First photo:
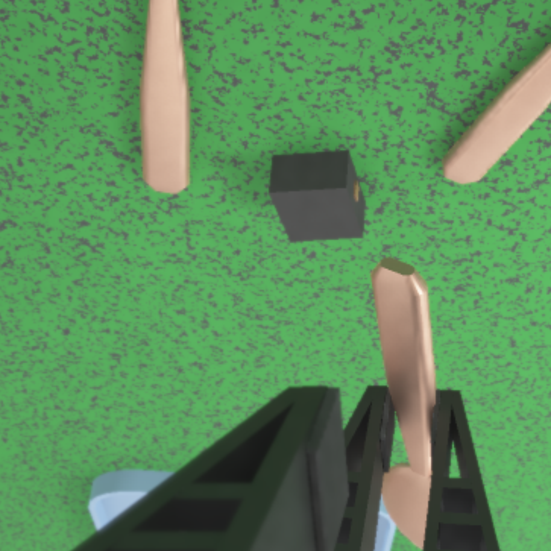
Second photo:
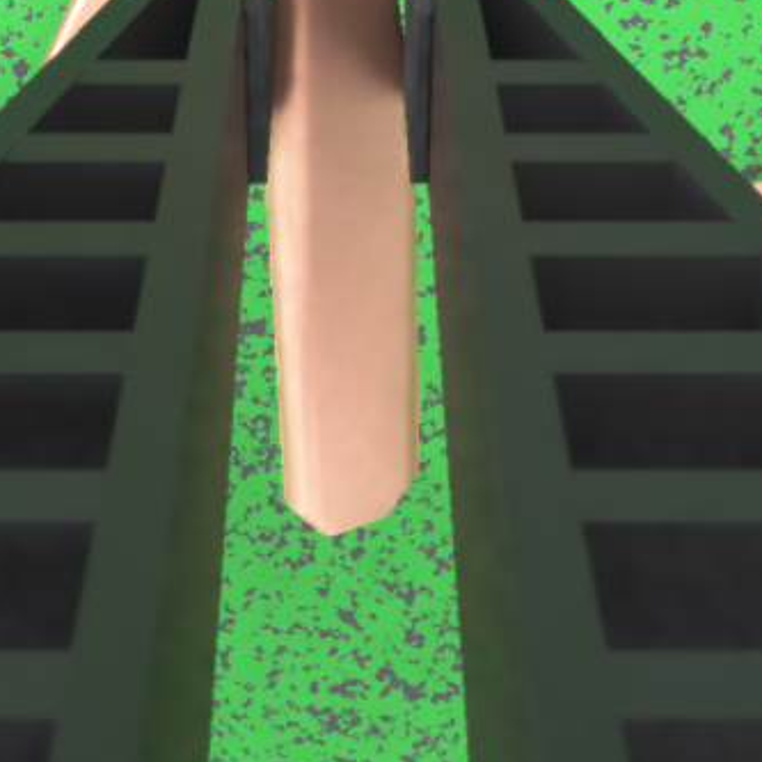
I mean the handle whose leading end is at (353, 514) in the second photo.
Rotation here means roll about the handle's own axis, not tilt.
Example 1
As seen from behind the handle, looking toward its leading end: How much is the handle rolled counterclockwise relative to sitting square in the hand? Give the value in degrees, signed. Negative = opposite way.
24
